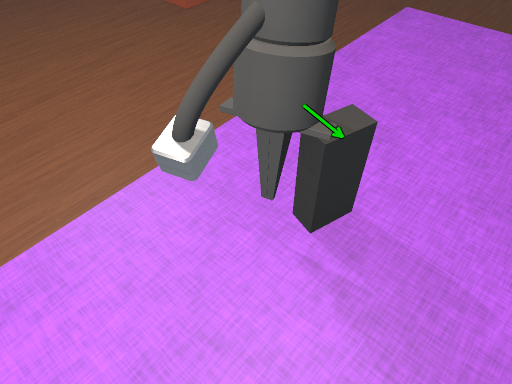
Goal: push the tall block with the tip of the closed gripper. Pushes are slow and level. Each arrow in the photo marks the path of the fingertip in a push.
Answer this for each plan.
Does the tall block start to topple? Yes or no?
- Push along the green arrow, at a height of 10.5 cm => Yes
